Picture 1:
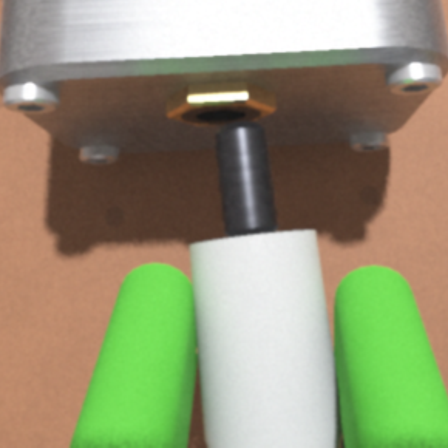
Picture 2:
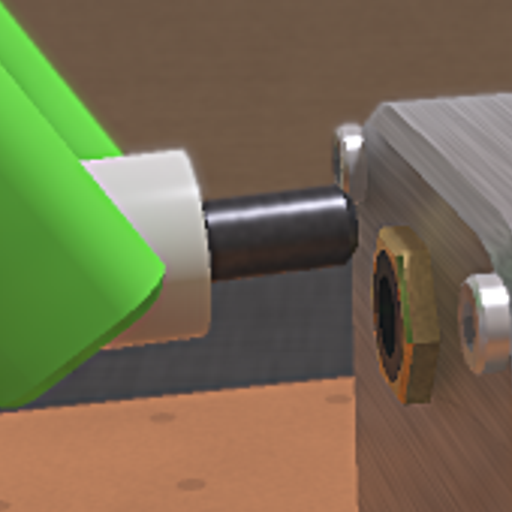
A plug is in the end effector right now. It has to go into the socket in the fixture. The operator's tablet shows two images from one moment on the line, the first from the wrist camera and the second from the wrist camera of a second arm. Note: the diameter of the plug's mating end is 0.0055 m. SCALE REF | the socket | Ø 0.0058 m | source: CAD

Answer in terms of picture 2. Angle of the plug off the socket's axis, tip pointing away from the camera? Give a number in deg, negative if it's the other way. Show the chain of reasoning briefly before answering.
If it were straight, the plug would be seen about 79° from end-on
It's seen about 76° from end-on
Its rear end leans 79 - 76 = 3° toward the camera, so its tip points away from the camera
So: 3

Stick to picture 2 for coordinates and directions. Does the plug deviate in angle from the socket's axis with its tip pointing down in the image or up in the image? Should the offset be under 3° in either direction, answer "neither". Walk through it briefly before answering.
Tip at (351, 223)
10 mm back along its center line: (206, 241)
If it were straight, that would be at (204, 235)
The difference has a component of 6.4 px down in the image
At about 15.17 px/mm, that's 6.4 / 15.17 = 0.4 mm
Its rear end leans asin(0.4 / 10) = 2° that way, so its tip points up in the image
So: neither

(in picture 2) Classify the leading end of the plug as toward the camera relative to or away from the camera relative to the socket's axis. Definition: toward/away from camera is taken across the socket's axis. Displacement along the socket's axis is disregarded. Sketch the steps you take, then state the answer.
Picture 2: tip at (351, 223), socket at (387, 316)
Picture 1: tip at (239, 125), socket at (221, 115)
Let g be the gap along the axis, d the offset away from picture 2's camera, and s the offset downward in picture 2
s ≈ -6.5 mm
In picture 2 it looks 2.0 mm out along the axis: 0.98 g + 0.2 d = 2.0
In picture 1 it looks 1.9 mm across the axis (right is positive): -0.94 d + 0.34 s = 1.9
Solving: g = 2.9 mm, d = -4.4 mm
So: toward

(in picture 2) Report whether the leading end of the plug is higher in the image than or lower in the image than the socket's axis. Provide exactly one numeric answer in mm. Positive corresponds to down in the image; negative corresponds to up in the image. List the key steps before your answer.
Tip at (351, 223), socket at (387, 316)
Gap along the axis ≈ 2.9 mm
Pushed straight in, it lands at (393, 220)
Its miss has a component of 95.5 px up in the image
Scale that way ≈ 14.66 px/mm
Offset = 95.5 / 14.66 = 6.5 mm
So: -6.5
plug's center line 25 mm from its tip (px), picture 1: (271, 404)
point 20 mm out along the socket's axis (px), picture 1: (228, 307)
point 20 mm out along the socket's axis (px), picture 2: (103, 341)
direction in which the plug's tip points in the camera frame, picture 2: [0.97, -0.15, 0.17]
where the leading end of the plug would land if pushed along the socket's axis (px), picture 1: (238, 98)

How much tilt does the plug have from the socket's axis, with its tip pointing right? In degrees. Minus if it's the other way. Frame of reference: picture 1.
-4

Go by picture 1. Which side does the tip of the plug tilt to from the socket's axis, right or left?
left

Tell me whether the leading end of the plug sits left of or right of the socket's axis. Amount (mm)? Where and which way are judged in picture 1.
right, 1.9 mm

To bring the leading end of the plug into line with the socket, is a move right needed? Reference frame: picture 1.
no

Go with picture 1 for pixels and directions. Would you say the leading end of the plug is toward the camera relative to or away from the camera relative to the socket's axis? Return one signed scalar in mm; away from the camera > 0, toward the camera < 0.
-7.6

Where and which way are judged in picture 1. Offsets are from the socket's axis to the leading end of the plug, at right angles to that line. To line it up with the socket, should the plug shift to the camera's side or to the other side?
the other side
